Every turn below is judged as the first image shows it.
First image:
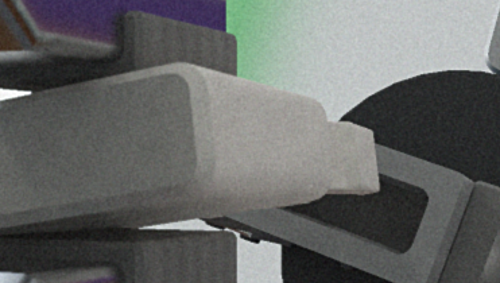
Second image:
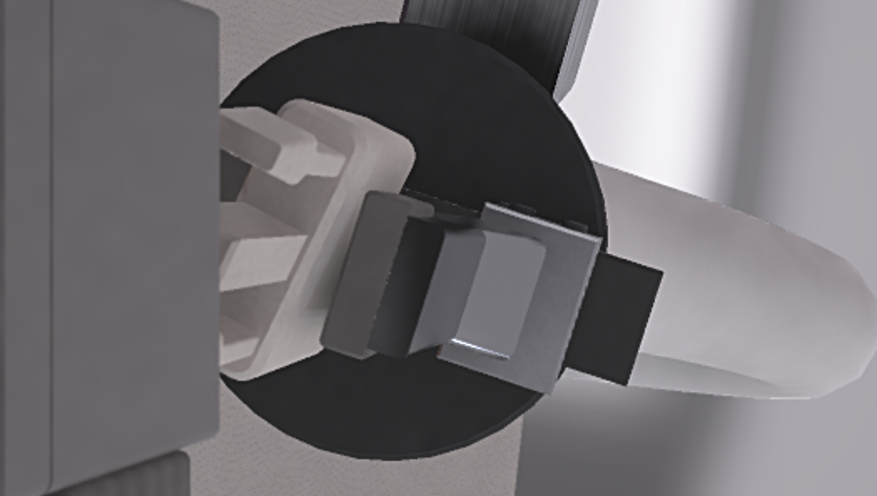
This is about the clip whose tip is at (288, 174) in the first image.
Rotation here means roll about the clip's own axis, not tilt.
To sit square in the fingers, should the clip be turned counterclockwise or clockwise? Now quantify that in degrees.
clockwise, 9°
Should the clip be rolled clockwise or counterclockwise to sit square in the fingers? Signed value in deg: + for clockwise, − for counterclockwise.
9
